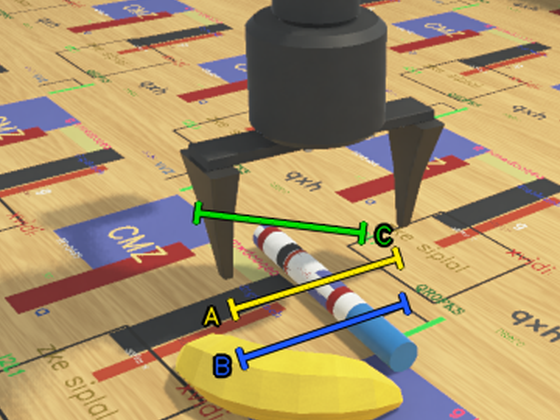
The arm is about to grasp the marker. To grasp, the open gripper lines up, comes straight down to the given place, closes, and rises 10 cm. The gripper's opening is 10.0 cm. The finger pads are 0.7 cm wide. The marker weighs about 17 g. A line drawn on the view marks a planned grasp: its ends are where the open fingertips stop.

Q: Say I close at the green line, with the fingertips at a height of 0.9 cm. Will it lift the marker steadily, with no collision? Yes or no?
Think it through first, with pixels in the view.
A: Open fingertips: [197, 212] and [362, 233]
Way in: clear.
Between the pads: nothing. They close 0.5 cm to the side of it.
Answer: No
